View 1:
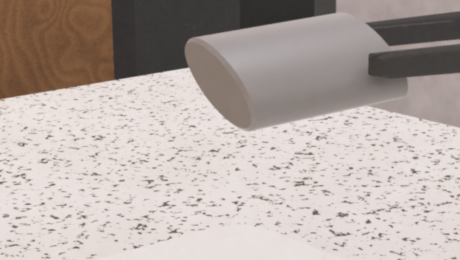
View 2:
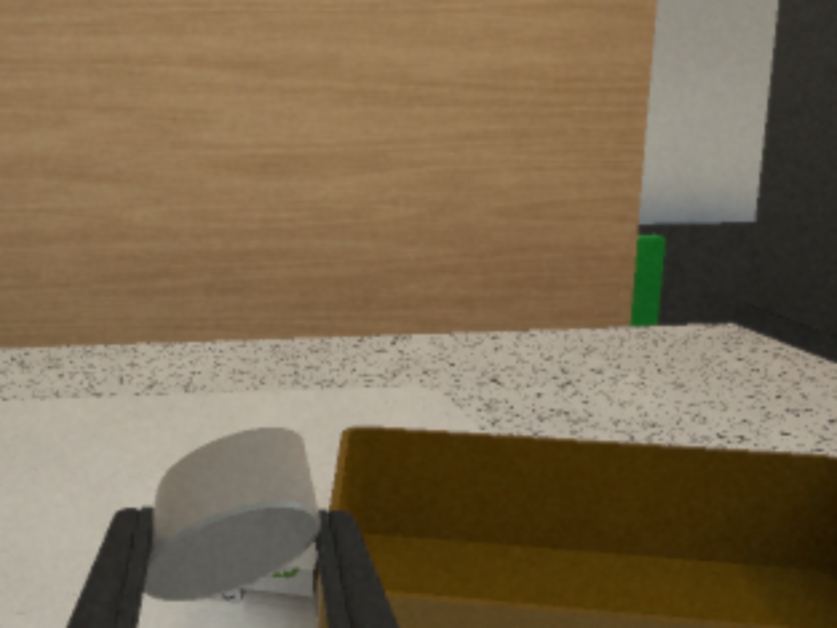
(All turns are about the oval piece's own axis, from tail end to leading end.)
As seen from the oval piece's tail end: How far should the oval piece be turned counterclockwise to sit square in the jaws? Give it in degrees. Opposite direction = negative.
-23

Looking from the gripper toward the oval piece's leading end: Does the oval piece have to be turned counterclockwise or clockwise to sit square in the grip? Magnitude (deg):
clockwise, 23°

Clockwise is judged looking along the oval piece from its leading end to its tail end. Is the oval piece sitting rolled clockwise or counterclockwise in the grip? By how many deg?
clockwise, 23°
